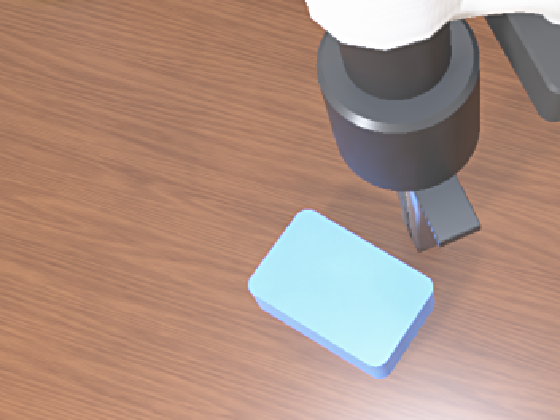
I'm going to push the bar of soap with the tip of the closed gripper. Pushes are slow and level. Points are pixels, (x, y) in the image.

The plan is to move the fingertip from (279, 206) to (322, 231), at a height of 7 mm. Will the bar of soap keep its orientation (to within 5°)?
No
